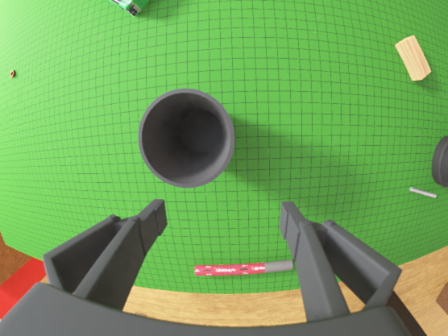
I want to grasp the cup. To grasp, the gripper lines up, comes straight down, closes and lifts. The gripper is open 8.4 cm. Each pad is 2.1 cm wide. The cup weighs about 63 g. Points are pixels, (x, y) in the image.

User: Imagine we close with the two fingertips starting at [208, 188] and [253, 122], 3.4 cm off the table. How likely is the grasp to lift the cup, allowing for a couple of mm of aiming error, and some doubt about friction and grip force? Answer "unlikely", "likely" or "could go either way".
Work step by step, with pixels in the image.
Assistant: Way in: clear.
The fingers overlap it by 4.9 cm from their tips.
They meet a corner or a slope.
That's too steep for friction to hold.
Answer: unlikely
